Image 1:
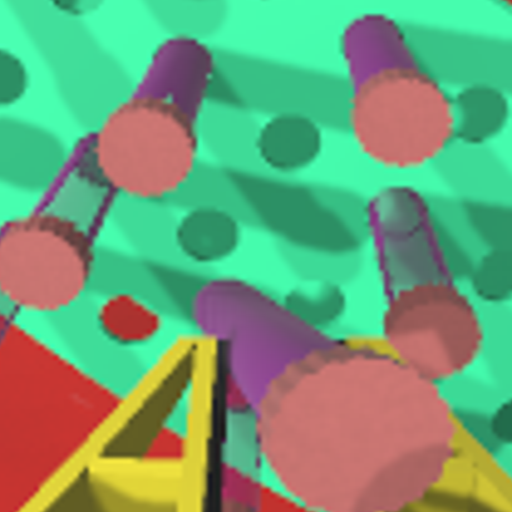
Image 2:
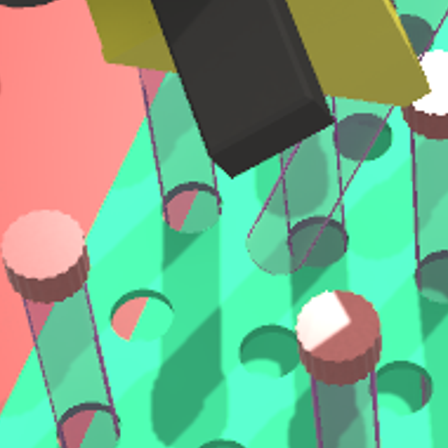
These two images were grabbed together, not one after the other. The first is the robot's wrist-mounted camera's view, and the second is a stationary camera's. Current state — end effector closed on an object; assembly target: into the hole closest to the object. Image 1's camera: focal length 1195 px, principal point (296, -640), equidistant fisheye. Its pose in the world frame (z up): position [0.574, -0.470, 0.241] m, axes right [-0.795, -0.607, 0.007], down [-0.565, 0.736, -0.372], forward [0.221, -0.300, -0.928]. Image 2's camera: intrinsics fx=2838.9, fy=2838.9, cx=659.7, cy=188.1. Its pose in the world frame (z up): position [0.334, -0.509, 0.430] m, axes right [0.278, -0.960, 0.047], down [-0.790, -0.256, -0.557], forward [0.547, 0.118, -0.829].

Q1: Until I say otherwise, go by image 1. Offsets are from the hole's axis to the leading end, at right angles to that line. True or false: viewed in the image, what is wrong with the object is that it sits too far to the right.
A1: True

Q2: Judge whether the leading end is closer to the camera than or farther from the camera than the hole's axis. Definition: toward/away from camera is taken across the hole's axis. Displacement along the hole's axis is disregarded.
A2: Closer

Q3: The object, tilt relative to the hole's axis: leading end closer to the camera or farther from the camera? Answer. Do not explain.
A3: Farther

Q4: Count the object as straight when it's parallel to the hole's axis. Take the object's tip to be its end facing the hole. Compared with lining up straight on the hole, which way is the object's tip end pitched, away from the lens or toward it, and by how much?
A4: Away from the lens, 19°
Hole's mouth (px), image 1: (208, 235)
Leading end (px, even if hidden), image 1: (227, 308)
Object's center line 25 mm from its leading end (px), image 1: (246, 327)
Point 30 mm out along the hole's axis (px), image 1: (195, 303)
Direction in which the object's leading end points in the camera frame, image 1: [-0.14, 0.64, 0.76]
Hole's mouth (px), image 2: (270, 351)
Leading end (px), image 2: (275, 250)
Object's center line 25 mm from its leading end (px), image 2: (324, 161)
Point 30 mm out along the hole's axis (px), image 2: (257, 248)
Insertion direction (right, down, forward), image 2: [-0.05, 0.56, 0.83]
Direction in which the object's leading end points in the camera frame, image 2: [-0.38, 0.51, 0.77]
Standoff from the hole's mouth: 35.5 mm
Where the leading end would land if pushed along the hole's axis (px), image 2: (290, 373)
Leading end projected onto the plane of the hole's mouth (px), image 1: (238, 227)

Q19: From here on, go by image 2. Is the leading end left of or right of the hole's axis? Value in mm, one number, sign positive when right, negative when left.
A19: 2.6

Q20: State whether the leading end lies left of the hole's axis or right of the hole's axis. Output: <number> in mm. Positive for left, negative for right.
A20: -2.6
